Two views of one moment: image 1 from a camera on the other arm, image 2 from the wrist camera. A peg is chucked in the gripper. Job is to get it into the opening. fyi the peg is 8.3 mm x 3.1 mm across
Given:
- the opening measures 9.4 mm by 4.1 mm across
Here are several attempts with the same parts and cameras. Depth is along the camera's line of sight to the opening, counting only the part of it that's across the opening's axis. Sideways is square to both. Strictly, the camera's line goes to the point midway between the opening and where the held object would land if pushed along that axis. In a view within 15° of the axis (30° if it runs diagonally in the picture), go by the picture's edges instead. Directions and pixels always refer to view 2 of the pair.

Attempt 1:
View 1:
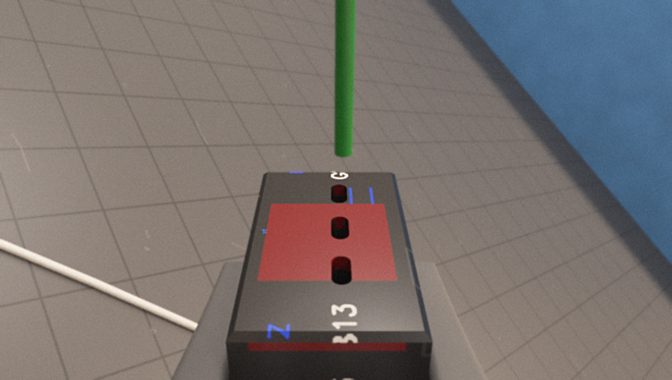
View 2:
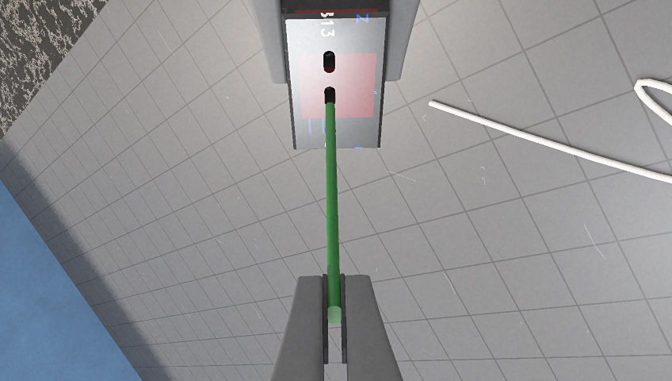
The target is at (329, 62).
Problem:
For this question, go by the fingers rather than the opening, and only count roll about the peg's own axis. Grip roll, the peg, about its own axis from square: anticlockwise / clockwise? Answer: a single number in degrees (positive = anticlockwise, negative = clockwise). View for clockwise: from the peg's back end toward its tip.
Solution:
0
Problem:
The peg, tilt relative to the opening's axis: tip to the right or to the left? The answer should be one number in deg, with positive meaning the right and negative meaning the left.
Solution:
0
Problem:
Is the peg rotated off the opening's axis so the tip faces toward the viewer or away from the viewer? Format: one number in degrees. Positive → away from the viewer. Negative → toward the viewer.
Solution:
0
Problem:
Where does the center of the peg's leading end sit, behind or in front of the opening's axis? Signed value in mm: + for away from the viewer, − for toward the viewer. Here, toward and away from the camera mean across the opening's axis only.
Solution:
0.0
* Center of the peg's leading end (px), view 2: (330, 112)
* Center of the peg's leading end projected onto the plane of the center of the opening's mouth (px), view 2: (329, 62)
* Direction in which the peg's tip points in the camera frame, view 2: [-0.01, -0.74, 0.67]

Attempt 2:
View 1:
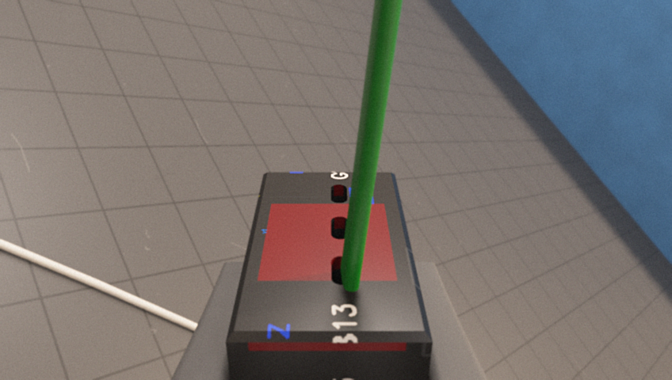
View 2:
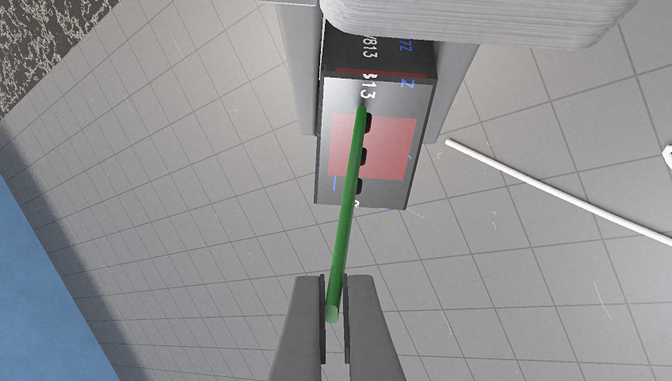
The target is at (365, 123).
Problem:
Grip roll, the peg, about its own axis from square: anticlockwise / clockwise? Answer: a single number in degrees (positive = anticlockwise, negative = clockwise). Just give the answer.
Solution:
0
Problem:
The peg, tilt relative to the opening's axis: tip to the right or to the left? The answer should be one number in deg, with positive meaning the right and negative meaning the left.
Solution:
5
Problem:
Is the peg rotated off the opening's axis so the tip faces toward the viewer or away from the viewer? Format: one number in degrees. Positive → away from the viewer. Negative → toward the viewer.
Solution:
1
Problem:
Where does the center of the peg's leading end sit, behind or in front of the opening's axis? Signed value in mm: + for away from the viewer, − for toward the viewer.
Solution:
-4.1
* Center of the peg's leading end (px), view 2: (361, 115)
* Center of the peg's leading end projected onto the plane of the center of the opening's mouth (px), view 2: (361, 113)
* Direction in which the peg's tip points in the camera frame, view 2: [0.14, -0.72, 0.68]

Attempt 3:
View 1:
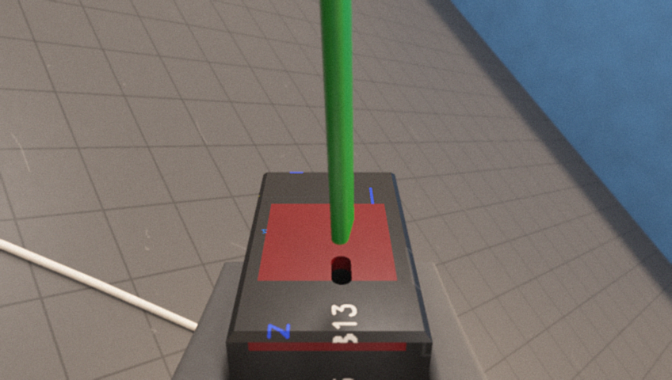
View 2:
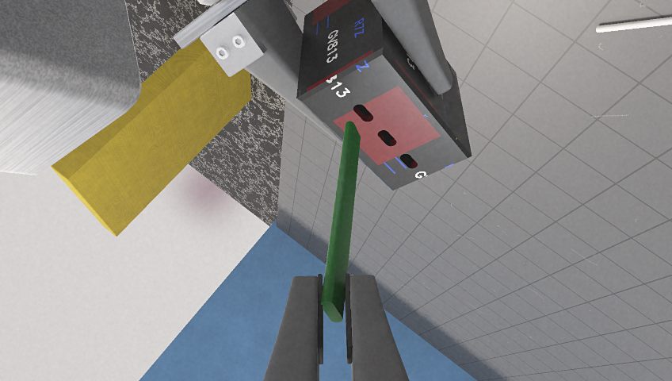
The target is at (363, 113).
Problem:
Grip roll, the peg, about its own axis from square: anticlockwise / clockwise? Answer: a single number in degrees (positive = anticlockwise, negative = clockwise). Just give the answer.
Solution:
23
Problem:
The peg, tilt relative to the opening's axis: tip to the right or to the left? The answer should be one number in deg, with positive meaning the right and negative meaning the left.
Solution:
4
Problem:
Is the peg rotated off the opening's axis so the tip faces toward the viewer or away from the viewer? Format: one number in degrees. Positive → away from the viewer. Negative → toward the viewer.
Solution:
9
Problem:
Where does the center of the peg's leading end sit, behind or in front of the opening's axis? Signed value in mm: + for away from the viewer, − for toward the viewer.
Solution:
-5.2
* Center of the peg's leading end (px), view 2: (353, 131)
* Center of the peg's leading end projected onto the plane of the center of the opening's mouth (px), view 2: (353, 102)
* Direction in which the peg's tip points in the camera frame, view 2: [0.10, -0.65, 0.75]

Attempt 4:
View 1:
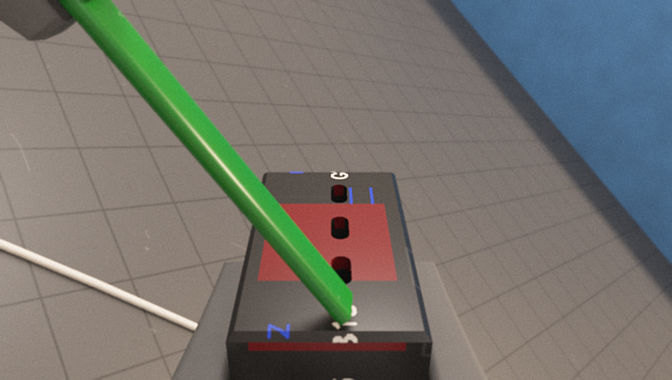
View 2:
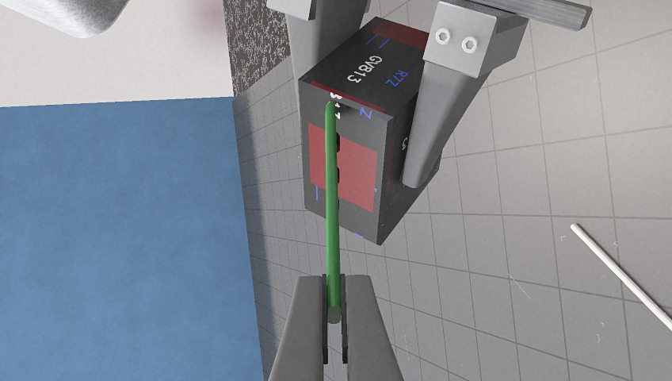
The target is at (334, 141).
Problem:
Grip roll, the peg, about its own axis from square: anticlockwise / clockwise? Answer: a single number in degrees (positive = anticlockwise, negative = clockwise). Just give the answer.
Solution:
-3
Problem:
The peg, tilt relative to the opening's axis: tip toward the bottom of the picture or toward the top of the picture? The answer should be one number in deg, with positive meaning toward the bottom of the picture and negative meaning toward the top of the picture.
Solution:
-30
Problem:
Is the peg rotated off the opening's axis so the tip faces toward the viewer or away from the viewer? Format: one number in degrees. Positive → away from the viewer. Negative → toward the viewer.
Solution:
19
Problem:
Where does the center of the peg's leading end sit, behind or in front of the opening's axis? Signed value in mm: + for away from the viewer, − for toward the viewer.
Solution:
-11.0
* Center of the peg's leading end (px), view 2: (330, 112)
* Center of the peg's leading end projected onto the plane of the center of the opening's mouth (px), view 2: (333, 109)
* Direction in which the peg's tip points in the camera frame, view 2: [-0.01, -0.74, 0.67]

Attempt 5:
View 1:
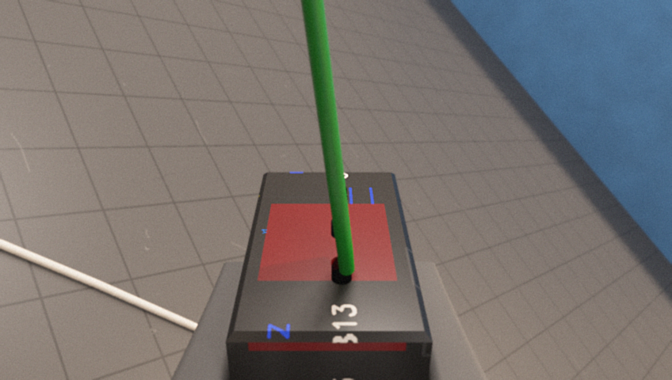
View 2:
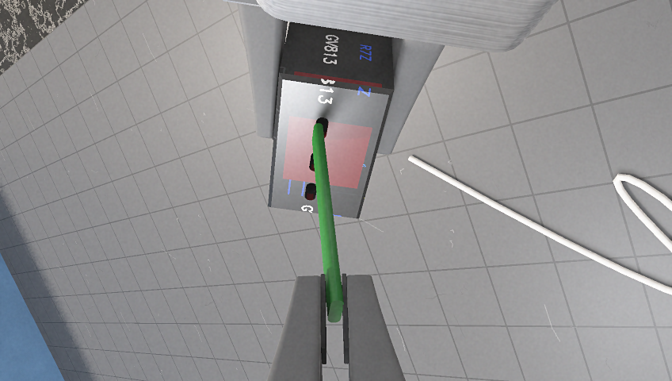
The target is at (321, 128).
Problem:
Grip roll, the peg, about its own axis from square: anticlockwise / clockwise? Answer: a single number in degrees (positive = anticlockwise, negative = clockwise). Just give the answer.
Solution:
-8
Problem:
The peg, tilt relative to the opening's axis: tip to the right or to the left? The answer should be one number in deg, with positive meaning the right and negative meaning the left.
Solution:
-7
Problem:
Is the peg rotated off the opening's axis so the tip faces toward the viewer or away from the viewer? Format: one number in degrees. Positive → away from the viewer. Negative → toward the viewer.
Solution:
6
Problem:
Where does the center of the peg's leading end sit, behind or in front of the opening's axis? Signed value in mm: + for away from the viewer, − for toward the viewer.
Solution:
1.3
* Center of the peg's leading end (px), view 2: (317, 133)
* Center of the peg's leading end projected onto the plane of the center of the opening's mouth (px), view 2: (317, 131)
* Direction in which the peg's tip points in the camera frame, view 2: [-0.08, -0.64, 0.77]

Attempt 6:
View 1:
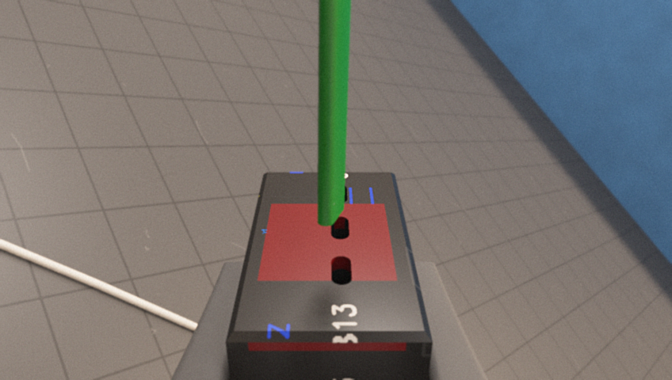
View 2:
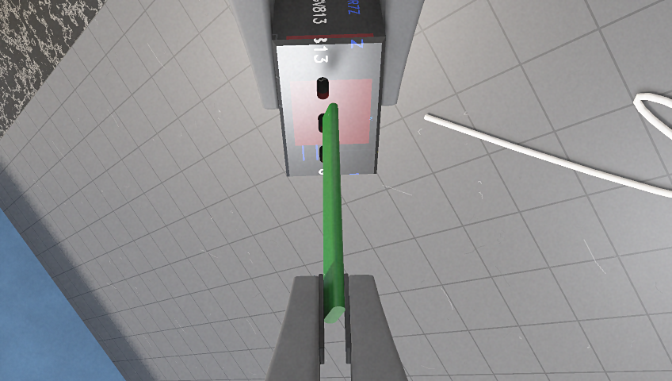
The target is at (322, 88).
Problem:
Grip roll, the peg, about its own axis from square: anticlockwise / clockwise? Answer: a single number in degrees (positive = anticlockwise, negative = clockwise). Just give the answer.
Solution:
-22
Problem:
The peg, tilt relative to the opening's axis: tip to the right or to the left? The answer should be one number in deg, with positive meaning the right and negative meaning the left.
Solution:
1
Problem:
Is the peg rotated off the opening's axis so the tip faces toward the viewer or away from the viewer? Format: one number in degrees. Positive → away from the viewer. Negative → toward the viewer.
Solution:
0
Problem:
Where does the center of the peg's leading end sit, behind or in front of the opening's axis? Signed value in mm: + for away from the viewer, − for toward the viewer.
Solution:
-0.7
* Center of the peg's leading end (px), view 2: (330, 112)
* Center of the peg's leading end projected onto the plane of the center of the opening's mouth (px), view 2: (329, 86)
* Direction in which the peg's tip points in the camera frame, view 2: [-0.01, -0.74, 0.67]
